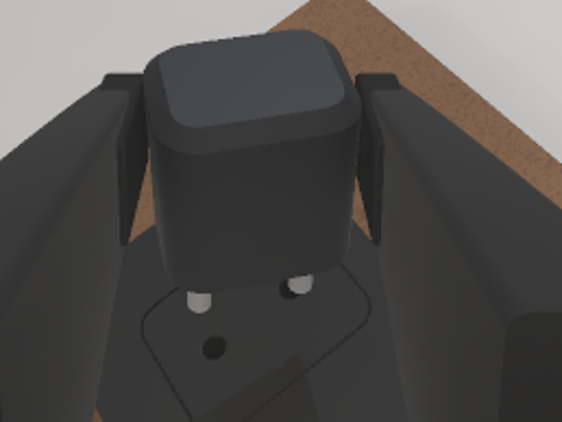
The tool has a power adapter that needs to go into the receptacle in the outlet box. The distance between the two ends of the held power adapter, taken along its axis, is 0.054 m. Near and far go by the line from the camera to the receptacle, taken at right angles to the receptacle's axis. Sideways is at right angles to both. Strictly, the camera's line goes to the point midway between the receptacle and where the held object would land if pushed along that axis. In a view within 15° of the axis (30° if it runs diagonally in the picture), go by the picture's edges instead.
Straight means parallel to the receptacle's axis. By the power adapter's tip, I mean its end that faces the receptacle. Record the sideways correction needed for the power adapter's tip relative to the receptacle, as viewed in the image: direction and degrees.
Right, 21°
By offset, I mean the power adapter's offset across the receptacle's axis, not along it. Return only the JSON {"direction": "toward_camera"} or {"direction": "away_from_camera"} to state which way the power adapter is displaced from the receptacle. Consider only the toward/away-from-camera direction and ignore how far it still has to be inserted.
{"direction": "toward_camera"}
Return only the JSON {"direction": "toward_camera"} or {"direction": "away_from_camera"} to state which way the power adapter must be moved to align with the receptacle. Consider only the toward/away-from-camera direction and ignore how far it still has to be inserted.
{"direction": "away_from_camera"}
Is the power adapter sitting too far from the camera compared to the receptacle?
No
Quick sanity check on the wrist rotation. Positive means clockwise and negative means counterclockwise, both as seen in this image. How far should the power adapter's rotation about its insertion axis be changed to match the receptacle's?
-18°
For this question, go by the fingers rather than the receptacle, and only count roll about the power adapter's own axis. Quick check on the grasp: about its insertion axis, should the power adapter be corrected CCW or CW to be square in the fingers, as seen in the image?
CW
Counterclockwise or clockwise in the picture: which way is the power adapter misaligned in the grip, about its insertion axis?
counterclockwise
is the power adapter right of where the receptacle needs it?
yes
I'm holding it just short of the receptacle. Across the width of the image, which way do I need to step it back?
To the left.
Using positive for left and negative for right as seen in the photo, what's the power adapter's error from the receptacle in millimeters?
-2 mm
